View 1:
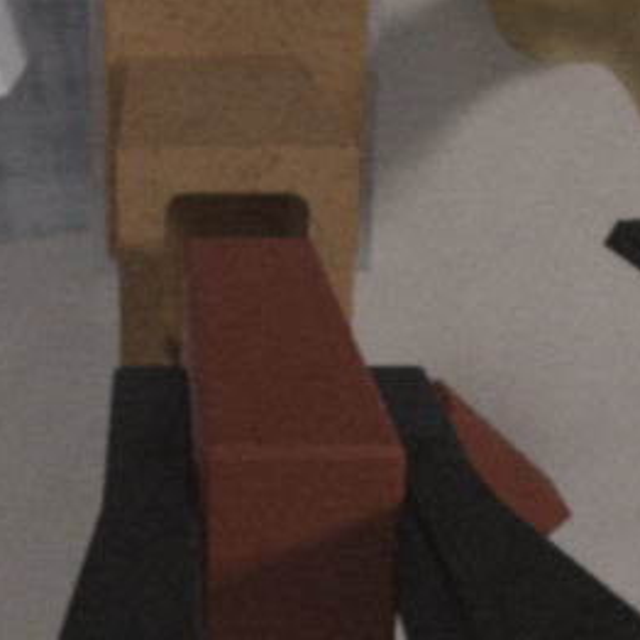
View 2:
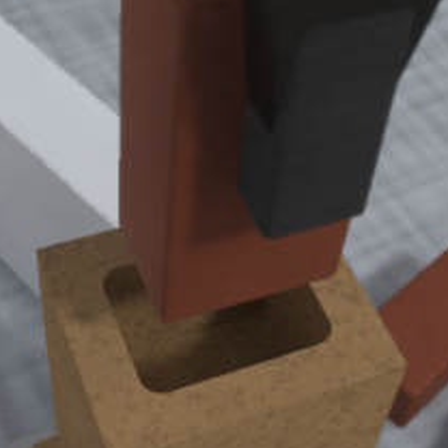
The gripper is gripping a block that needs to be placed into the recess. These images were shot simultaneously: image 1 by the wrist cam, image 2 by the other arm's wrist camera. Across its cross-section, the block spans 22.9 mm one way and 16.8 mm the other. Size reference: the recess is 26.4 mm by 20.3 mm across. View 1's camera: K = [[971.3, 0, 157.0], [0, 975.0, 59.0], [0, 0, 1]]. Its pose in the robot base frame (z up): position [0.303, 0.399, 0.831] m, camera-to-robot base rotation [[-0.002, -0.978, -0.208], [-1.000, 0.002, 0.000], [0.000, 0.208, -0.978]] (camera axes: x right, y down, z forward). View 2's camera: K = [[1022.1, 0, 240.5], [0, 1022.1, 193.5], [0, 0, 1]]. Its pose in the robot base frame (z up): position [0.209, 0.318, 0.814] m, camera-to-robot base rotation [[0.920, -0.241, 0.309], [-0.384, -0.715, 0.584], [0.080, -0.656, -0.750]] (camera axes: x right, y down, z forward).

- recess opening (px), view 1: (236, 281)
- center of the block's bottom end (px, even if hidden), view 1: (246, 319)
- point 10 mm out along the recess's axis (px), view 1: (242, 314)
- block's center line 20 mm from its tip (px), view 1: (263, 402)
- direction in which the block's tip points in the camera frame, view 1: [-0.01, -0.20, 0.98]
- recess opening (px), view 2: (216, 305)
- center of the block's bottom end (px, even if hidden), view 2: (226, 249)
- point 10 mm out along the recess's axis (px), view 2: (221, 259)
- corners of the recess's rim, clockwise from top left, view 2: (97, 273), (276, 223), (339, 337), (147, 399)
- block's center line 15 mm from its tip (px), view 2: (237, 167)
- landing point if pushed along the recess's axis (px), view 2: (220, 306)
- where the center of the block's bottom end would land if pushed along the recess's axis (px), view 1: (238, 278)

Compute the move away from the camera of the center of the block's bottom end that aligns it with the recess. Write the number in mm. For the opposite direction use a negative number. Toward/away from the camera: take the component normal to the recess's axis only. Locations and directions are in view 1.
0

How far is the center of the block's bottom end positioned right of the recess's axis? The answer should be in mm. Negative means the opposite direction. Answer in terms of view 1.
0
